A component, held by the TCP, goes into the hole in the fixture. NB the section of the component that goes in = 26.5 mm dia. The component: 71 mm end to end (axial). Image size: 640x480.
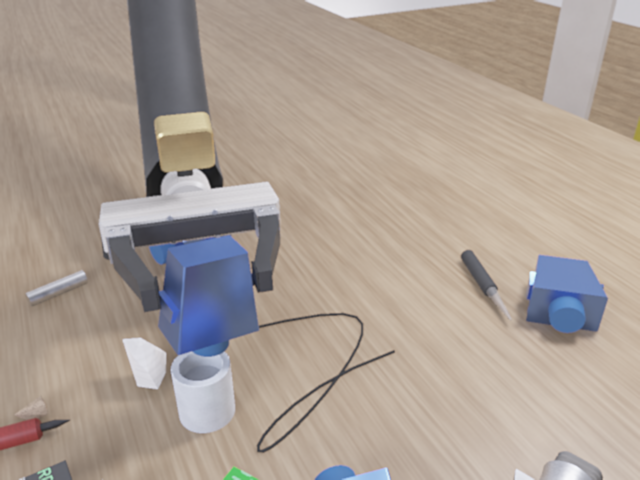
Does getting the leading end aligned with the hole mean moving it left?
yes

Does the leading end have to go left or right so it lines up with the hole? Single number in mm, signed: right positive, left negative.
-7.1

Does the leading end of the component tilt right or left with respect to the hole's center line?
left

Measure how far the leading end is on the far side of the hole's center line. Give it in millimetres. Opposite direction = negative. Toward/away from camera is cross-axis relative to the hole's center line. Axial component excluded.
5.4

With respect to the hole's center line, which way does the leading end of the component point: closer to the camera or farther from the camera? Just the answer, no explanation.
closer

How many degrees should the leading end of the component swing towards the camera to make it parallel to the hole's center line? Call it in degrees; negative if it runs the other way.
-4
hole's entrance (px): (200, 365)
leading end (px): (209, 345)
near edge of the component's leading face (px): (211, 356)
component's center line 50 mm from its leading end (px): (208, 280)
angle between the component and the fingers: 94°
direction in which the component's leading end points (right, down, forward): [-0.07, 0.89, 0.45]
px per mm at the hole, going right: 1.6
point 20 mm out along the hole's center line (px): (197, 342)
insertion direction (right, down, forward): [0.00, 0.85, 0.53]

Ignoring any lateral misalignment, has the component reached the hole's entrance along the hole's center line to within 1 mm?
no
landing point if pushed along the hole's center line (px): (210, 357)
